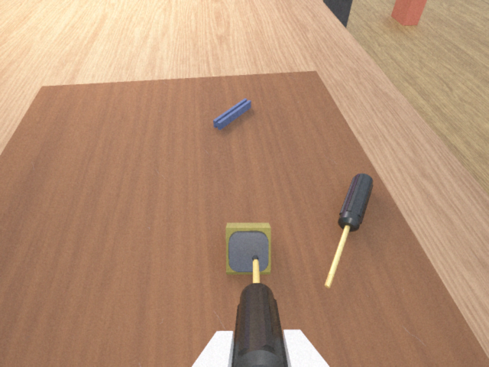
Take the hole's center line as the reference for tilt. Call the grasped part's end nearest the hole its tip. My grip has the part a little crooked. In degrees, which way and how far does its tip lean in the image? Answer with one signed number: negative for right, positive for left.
-2°
